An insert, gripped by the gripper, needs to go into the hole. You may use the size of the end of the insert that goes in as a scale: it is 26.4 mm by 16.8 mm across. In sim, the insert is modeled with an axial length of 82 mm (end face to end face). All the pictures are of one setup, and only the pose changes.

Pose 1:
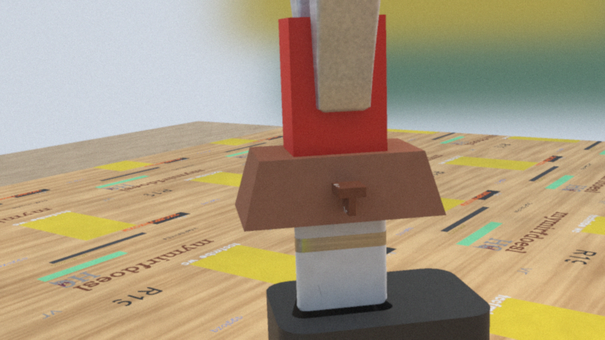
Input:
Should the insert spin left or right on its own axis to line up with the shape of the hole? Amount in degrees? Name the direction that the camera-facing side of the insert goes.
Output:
0 degrees
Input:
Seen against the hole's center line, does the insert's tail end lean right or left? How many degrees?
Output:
0 degrees
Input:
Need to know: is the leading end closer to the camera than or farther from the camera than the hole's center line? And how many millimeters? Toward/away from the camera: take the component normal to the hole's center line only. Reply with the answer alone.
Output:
0.0 mm
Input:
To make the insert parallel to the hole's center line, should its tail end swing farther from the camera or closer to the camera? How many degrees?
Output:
0 degrees
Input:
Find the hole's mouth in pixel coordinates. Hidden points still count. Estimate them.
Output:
x=337, y=301
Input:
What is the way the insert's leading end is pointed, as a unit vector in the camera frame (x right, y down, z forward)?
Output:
[0.03, 0.98, 0.19]
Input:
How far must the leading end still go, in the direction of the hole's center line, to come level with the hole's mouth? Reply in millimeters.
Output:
1.3 mm

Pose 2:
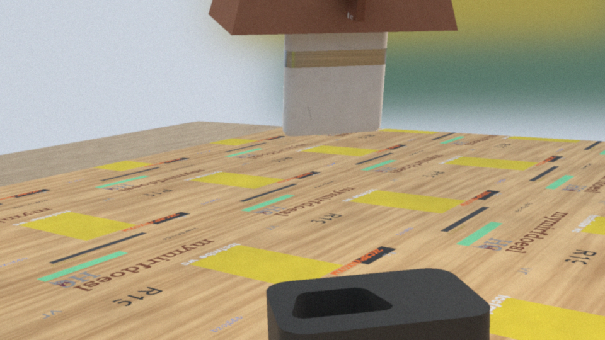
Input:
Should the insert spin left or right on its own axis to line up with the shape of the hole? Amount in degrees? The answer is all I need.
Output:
Left, 7 degrees
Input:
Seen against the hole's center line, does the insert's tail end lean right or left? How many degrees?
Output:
Right, 4 degrees
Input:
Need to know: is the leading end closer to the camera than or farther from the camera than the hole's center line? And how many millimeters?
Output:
Closer, 12.7 mm
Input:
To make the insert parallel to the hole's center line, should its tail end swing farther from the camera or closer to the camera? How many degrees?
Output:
Farther, 10 degrees
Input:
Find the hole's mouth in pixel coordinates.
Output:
x=337, y=301
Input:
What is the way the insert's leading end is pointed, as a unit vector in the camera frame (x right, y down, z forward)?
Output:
[-0.03, 0.93, 0.36]
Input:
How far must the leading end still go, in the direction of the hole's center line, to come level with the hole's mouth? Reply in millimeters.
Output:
54.8 mm

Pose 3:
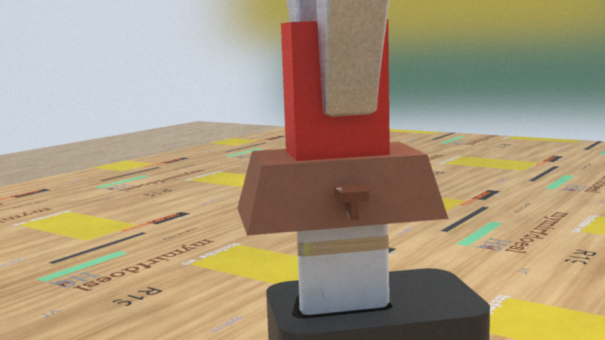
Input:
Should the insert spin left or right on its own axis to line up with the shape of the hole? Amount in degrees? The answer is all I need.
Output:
0 degrees
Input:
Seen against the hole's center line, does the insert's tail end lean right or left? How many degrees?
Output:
0 degrees
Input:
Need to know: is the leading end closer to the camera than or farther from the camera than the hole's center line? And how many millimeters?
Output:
Farther, 0.1 mm
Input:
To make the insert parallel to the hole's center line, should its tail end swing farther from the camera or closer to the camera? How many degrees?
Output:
0 degrees
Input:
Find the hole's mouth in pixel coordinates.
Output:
x=337, y=301
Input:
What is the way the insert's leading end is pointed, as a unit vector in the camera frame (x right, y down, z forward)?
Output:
[0.03, 0.98, 0.19]
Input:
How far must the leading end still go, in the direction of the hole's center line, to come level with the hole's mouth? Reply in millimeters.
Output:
0.2 mm

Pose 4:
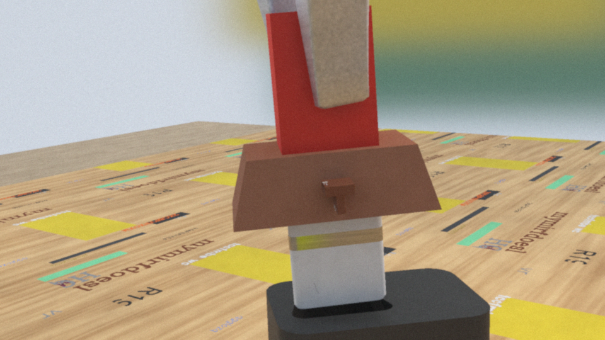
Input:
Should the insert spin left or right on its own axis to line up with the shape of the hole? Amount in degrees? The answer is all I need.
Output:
Right, 4 degrees
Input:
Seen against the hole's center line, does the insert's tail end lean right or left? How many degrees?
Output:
Left, 3 degrees
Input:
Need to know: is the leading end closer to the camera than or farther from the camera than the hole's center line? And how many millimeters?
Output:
Closer, 2.2 mm
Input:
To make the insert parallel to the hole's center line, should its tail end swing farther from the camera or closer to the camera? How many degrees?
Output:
Farther, 2 degrees
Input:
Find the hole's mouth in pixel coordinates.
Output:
x=337, y=301
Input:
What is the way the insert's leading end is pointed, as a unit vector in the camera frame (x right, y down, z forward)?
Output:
[0.08, 0.97, 0.22]
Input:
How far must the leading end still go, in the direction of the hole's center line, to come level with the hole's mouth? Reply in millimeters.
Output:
3.4 mm

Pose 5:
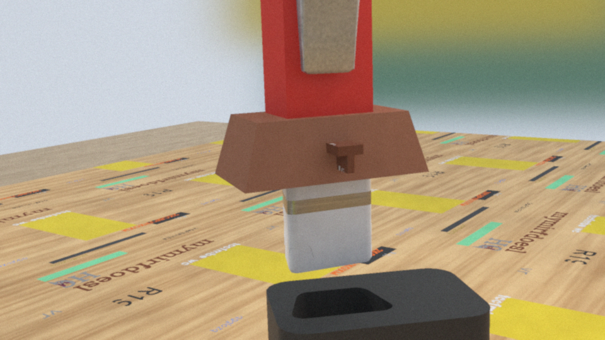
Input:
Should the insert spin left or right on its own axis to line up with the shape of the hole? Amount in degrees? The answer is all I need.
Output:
Left, 12 degrees
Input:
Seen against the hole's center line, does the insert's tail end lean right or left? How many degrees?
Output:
0 degrees
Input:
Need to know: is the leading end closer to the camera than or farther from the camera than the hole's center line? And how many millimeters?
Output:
Farther, 5.8 mm
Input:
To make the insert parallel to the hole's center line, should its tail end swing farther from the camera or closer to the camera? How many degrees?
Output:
0 degrees
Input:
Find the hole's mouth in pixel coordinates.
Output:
x=337, y=301
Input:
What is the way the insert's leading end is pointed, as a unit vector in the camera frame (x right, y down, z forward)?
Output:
[0.03, 0.98, 0.19]
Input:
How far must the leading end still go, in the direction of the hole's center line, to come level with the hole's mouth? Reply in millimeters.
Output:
11.2 mm

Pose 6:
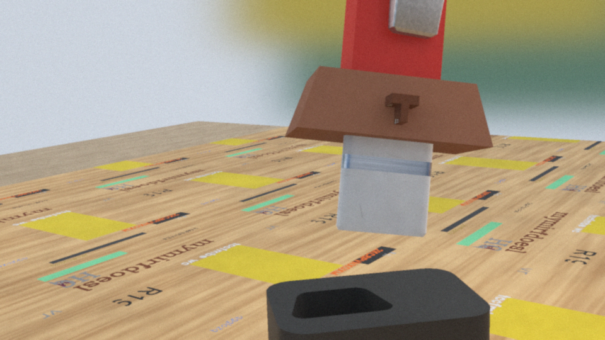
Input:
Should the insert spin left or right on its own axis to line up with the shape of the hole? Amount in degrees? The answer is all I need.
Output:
Right, 3 degrees
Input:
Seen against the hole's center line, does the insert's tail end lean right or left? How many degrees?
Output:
Right, 6 degrees
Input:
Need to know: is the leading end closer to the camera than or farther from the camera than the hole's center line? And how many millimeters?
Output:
Farther, 2.8 mm
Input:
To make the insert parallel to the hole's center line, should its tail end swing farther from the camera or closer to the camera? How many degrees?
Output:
Closer, 15 degrees
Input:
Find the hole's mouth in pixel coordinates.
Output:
x=337, y=301
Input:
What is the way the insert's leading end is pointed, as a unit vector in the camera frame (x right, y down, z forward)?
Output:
[-0.09, 0.99, -0.06]
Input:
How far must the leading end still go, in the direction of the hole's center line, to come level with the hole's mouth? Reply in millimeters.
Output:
20.4 mm

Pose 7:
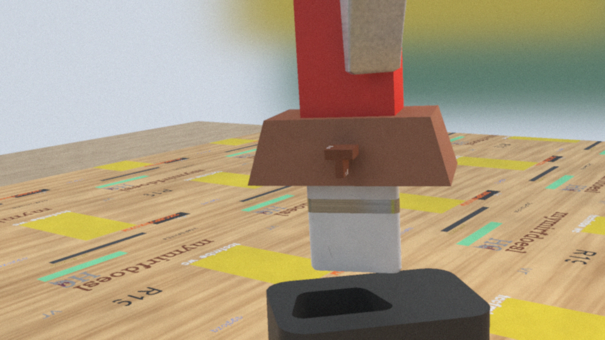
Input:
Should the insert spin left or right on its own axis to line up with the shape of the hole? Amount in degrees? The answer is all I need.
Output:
Right, 25 degrees
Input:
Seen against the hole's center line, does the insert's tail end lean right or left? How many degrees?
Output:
Left, 1 degree
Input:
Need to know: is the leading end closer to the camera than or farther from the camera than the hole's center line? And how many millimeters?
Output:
Farther, 2.1 mm
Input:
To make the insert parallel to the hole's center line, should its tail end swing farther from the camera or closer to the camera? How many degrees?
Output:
0 degrees
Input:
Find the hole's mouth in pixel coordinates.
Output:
x=337, y=301
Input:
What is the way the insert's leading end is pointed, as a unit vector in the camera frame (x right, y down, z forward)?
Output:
[0.06, 0.98, 0.20]
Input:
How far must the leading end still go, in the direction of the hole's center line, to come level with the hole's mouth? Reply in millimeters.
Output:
11.3 mm

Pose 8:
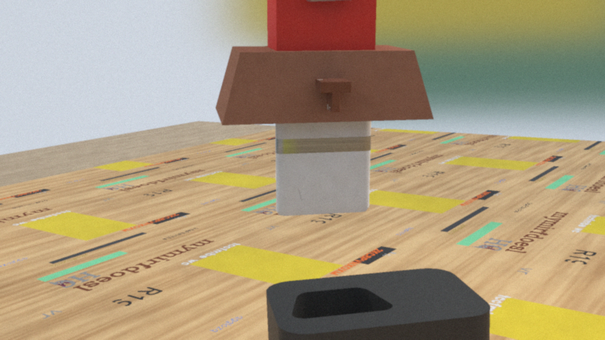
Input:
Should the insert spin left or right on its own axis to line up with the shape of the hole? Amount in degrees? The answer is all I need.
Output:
0 degrees
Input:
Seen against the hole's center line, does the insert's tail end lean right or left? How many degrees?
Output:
Right, 2 degrees
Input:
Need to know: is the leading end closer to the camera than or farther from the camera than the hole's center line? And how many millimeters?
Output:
Closer, 1.4 mm
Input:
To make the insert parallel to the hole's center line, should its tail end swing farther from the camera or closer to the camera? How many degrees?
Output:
Farther, 2 degrees
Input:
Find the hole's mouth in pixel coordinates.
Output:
x=337, y=301
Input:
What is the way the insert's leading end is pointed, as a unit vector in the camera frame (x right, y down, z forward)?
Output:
[0.00, 0.97, 0.23]
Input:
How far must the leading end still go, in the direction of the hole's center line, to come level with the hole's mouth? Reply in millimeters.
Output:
29.8 mm
